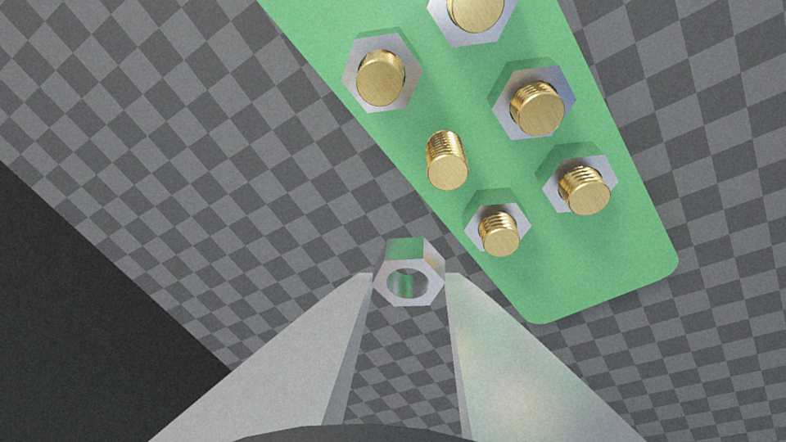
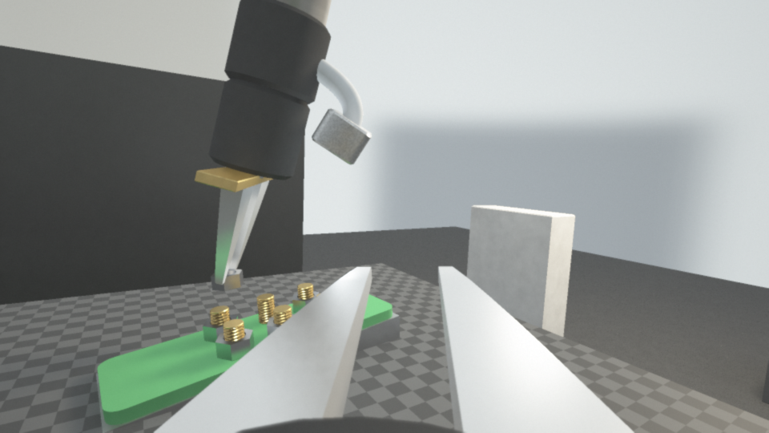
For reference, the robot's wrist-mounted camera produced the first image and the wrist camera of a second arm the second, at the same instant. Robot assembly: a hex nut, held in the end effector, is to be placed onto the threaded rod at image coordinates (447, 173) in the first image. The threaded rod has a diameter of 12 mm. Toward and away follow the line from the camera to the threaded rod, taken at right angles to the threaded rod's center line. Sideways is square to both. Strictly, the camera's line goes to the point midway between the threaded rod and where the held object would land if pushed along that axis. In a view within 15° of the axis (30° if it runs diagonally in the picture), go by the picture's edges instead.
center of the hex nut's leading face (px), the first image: (409, 260)
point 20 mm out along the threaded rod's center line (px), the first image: (452, 213)
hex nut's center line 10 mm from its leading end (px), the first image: (407, 283)
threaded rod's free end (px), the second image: (265, 296)
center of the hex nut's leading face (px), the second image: (228, 286)
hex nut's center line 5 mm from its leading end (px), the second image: (227, 279)
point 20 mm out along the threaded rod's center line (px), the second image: (262, 269)
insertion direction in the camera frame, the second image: [0.04, 0.98, 0.17]
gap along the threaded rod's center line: 0.005 m
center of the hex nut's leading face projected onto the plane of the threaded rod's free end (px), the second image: (229, 292)
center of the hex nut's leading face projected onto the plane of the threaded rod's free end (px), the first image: (409, 251)
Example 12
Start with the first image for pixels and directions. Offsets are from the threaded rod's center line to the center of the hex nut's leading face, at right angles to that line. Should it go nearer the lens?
Yes
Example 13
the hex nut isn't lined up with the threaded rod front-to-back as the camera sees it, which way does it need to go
forward, toward the camera
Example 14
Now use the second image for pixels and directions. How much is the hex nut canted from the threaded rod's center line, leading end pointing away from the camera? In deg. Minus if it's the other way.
-2
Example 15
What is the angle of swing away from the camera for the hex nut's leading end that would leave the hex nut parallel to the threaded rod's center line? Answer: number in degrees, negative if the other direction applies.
+2
